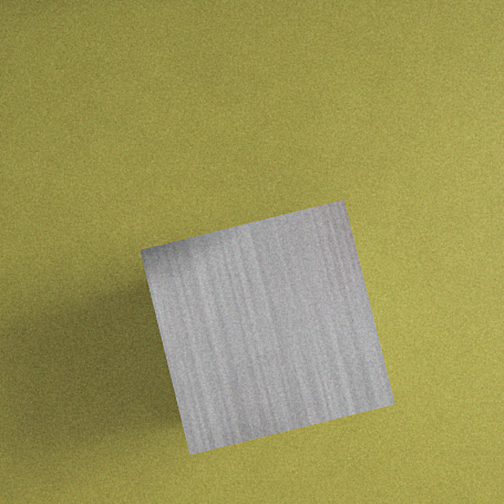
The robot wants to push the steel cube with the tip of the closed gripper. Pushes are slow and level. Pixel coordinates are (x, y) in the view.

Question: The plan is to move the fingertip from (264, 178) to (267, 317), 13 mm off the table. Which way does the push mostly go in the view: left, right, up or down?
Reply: down

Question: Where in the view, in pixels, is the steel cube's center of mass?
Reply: (268, 326)

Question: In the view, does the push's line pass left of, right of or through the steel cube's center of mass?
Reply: Through it

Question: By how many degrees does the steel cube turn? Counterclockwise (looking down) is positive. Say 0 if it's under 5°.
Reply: 0
